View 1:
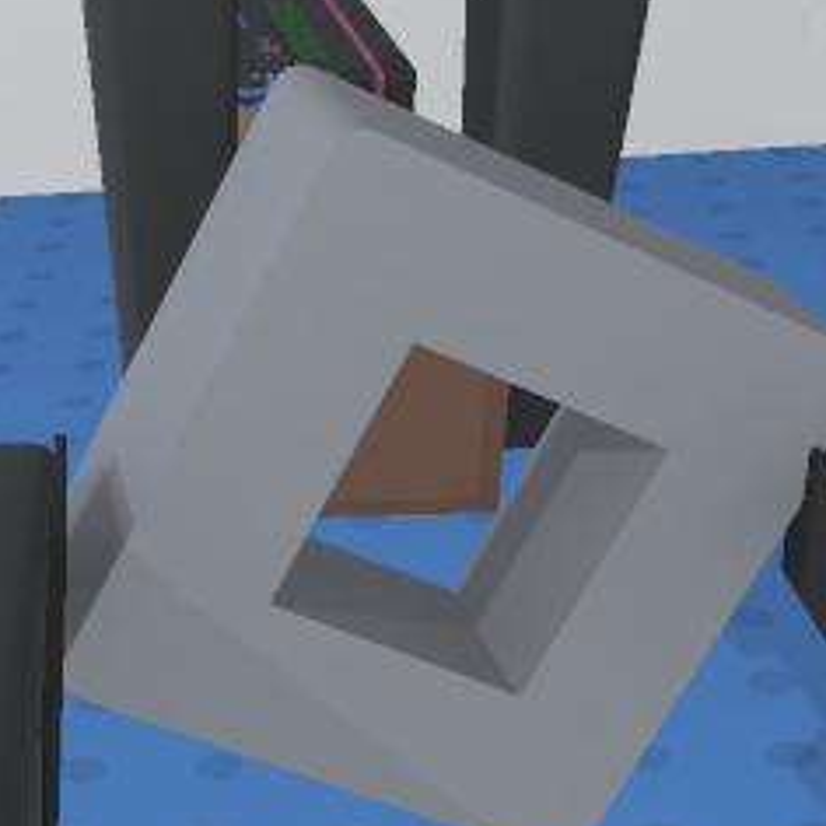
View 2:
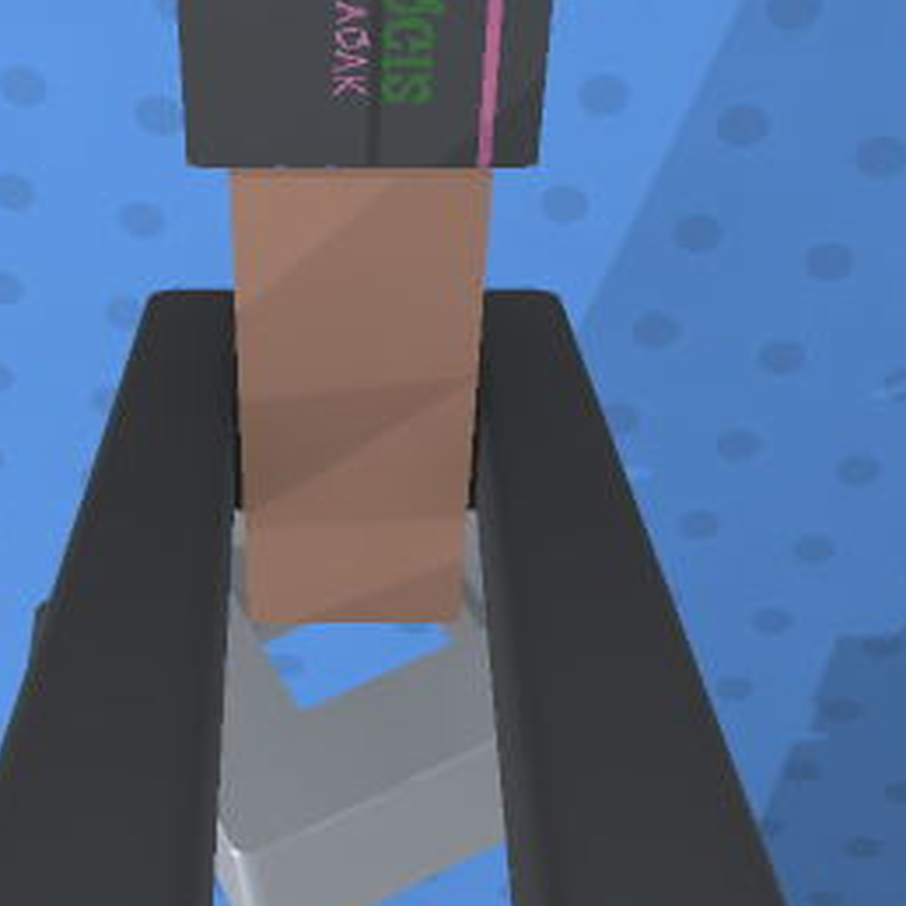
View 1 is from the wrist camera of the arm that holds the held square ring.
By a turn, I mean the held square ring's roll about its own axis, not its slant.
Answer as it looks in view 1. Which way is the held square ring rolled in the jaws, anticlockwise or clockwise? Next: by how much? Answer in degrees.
clockwise, 26 deg
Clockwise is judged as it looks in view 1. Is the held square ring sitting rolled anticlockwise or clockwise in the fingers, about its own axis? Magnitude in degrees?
clockwise, 26 deg
